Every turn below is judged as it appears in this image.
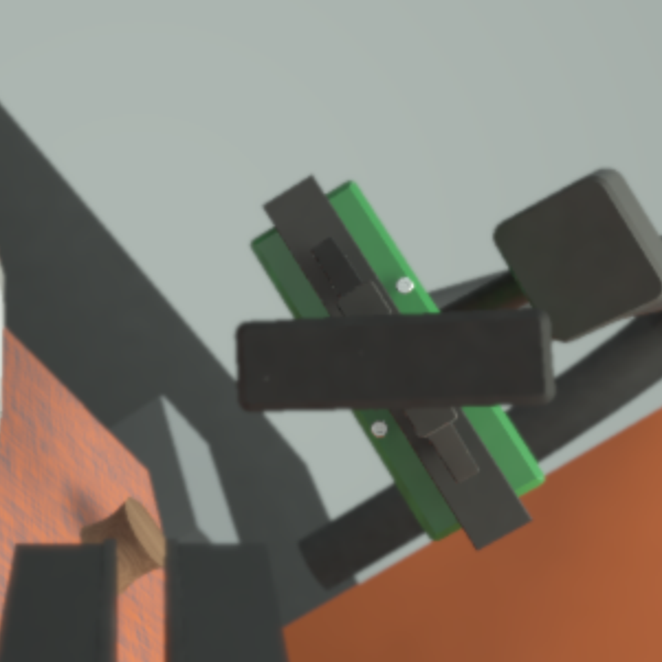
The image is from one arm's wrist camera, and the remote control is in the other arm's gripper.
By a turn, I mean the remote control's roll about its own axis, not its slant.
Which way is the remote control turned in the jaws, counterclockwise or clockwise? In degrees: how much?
29° clockwise
